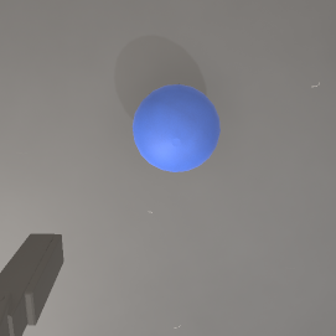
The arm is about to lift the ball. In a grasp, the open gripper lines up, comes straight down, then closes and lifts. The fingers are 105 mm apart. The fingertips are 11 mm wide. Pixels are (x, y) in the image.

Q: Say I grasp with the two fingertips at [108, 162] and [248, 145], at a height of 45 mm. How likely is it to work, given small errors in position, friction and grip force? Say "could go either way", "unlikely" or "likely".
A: could go either way
